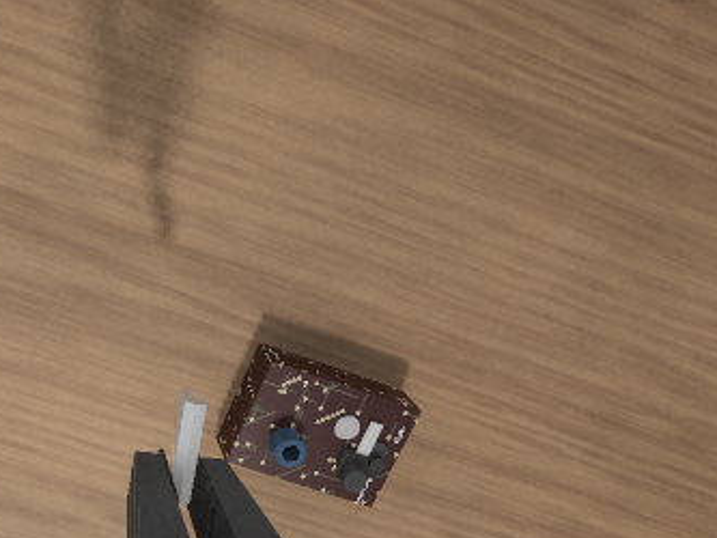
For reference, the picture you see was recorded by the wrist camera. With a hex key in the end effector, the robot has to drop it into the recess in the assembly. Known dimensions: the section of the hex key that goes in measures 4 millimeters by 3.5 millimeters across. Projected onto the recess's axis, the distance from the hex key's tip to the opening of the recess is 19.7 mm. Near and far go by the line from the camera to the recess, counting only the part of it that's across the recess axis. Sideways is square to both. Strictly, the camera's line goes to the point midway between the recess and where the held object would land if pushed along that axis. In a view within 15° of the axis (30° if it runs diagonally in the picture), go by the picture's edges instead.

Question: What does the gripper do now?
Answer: Tilt the hex key's tail end 7.3 deg right and 8.1 deg away from the camera, pivoting on its leading end. Twist it 13.2 deg clockwise, as seen from its tail end. Shift the hex key 15.3 mm right and 34.4 mm away from the camera. Then slide it straight in.
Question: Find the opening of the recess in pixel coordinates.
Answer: (290, 453)
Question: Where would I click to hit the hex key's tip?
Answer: (185, 396)
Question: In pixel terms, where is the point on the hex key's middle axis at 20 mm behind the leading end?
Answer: (183, 432)
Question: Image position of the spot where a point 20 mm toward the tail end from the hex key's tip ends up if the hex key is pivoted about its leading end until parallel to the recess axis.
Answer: (202, 439)
